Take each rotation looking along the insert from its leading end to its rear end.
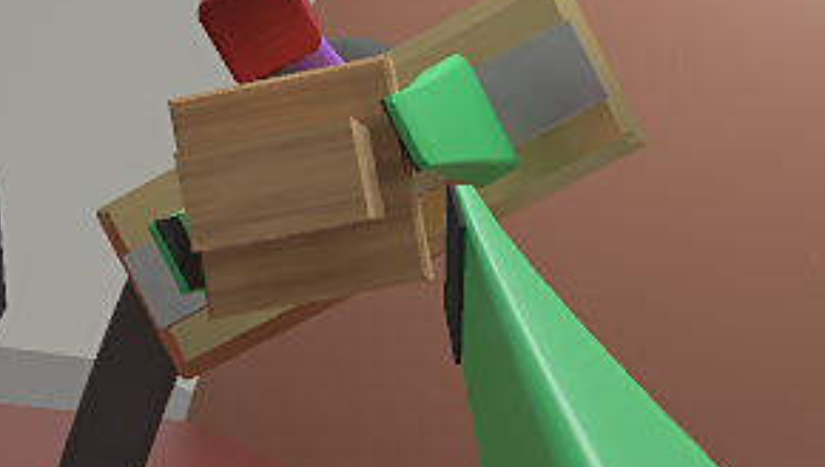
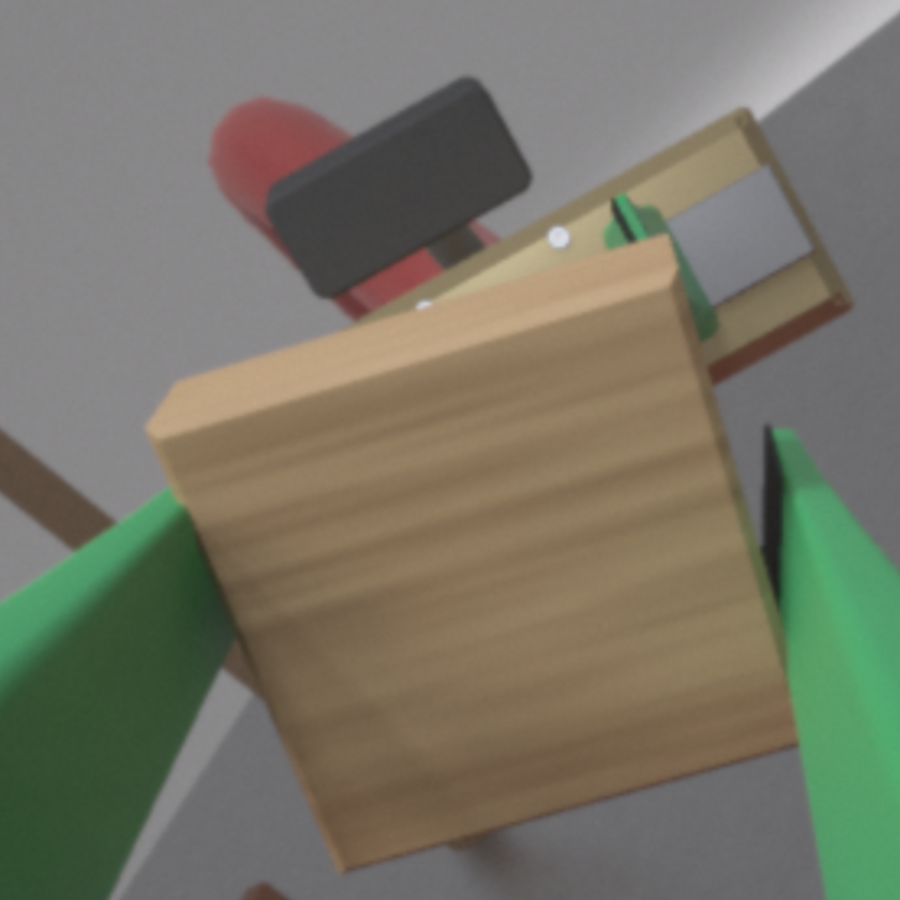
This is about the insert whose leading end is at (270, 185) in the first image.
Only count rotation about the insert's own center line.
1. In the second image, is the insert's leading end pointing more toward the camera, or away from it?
away
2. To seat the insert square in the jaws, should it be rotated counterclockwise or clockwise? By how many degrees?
counterclockwise, 16 deg
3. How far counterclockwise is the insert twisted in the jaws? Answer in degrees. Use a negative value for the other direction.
-16
